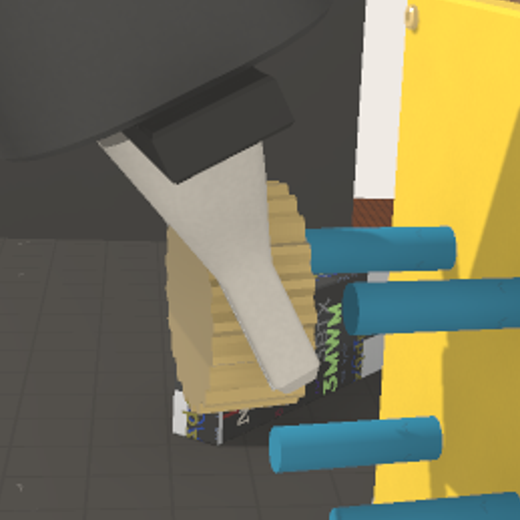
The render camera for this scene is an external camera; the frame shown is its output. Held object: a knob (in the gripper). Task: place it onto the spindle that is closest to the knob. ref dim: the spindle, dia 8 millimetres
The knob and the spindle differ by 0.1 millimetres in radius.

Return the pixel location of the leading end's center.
(284, 291)

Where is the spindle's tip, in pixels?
(350, 309)

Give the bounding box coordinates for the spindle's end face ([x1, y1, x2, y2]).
[342, 282, 358, 335]

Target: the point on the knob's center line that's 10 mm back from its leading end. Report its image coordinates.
(218, 296)

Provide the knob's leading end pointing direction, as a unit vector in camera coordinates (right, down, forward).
[0.93, -0.04, 0.37]

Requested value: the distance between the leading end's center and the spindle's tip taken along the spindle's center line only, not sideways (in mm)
10.6 mm

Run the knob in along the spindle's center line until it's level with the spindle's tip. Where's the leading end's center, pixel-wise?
(351, 288)

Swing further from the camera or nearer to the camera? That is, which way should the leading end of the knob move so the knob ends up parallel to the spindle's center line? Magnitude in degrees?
Further, 1 degree

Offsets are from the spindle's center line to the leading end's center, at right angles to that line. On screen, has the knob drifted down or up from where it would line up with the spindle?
Up

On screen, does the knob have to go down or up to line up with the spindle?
Down

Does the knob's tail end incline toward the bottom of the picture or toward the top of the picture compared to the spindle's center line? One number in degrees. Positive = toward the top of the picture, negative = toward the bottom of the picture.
-3

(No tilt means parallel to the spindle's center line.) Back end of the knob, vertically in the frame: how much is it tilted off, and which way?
3°, down

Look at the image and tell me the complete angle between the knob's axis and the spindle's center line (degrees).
3 degrees
